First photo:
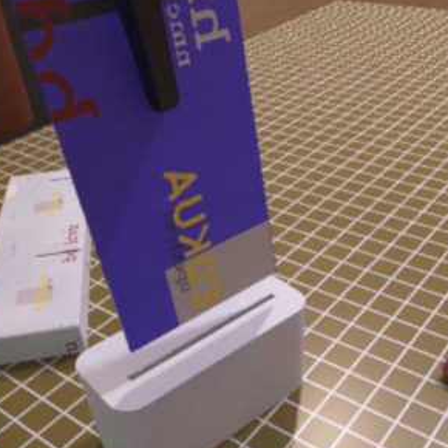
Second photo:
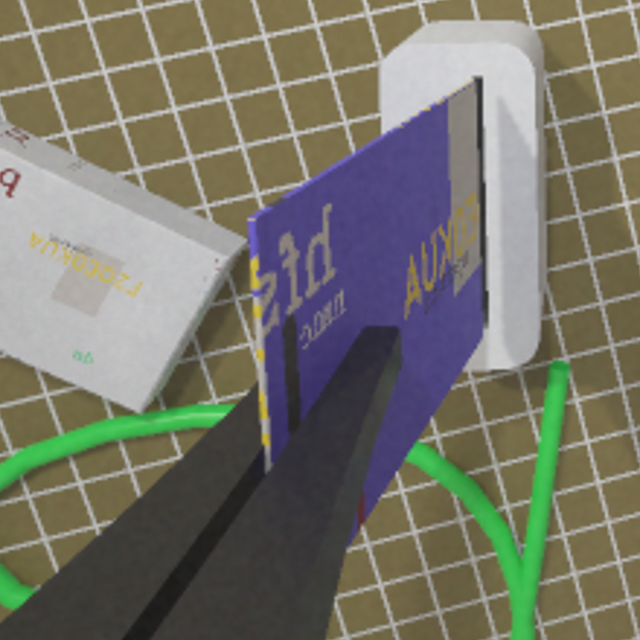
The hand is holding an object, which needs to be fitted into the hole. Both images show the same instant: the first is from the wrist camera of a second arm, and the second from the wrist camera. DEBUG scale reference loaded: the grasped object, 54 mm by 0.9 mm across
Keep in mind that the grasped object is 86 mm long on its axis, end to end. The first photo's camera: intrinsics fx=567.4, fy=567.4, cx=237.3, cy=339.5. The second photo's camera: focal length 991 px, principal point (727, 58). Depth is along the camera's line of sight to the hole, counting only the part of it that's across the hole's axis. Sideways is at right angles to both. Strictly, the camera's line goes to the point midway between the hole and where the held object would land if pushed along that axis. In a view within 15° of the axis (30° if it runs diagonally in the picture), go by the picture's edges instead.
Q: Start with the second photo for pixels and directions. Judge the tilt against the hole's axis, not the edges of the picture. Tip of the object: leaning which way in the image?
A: Right
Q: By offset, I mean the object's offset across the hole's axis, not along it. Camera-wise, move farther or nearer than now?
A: Farther
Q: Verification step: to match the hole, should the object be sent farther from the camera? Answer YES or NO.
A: YES
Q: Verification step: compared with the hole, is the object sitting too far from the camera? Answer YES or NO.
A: NO
